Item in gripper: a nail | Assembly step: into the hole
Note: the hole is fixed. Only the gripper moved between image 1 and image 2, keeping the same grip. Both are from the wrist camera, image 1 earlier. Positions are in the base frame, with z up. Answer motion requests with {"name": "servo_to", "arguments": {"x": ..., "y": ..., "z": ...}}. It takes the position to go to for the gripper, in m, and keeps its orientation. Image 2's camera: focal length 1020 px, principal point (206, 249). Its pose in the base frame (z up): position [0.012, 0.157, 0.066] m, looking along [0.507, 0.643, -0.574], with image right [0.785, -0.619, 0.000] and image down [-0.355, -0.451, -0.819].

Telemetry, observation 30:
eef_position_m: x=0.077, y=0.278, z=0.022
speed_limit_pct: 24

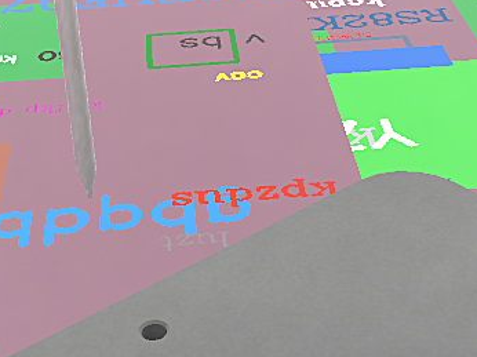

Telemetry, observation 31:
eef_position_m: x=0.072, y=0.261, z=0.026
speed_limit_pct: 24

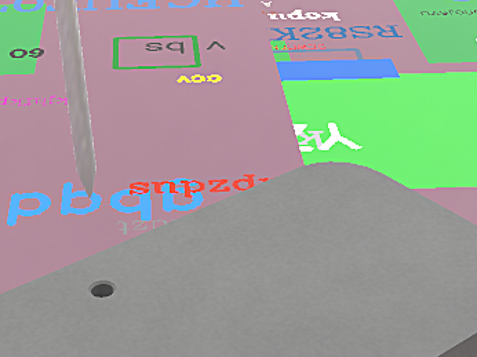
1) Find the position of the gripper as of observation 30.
x=0.077, y=0.278, z=0.022
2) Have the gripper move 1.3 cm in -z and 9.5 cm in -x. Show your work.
Now at x=0.072, y=0.261, z=0.026
Move by x=-0.095, y=0.000, z=-0.013
x: 0.072 - 0.095 = -0.023
y: 0.261 + 0.000 = 0.261
z: 0.026 - 0.013 = 0.013
Answer: {"name": "servo_to", "arguments": {"x": -0.023, "y": 0.261, "z": 0.013}}
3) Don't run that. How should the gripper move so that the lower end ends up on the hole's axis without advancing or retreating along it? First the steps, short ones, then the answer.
Now at x=0.072, y=0.261, z=0.026
Move by x=0.003, y=0.004, z=0.000
x: 0.072 + 0.003 = 0.075
y: 0.261 + 0.004 = 0.265
z: 0.026 + 0.000 = 0.026
Answer: {"name": "servo_to", "arguments": {"x": 0.075, "y": 0.265, "z": 0.026}}
